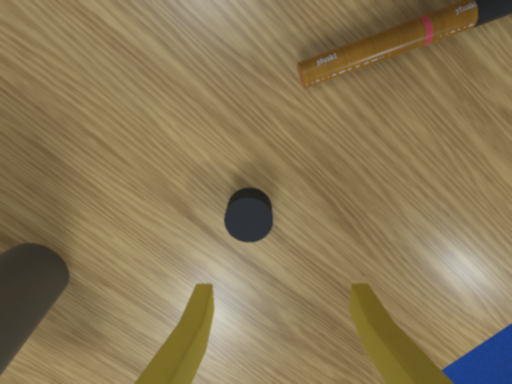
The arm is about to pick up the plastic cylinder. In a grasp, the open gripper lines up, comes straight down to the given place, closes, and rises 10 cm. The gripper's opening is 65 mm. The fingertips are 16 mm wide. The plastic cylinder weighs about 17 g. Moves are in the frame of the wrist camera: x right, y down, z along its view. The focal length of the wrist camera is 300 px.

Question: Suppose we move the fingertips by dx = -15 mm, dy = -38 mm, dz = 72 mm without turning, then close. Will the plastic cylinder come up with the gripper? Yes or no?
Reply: Yes

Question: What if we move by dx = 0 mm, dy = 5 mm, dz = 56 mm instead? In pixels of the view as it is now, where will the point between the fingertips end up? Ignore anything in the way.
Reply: (274, 275)

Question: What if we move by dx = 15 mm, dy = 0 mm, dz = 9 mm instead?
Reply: (310, 291)

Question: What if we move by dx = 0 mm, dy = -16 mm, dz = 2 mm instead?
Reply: (281, 264)
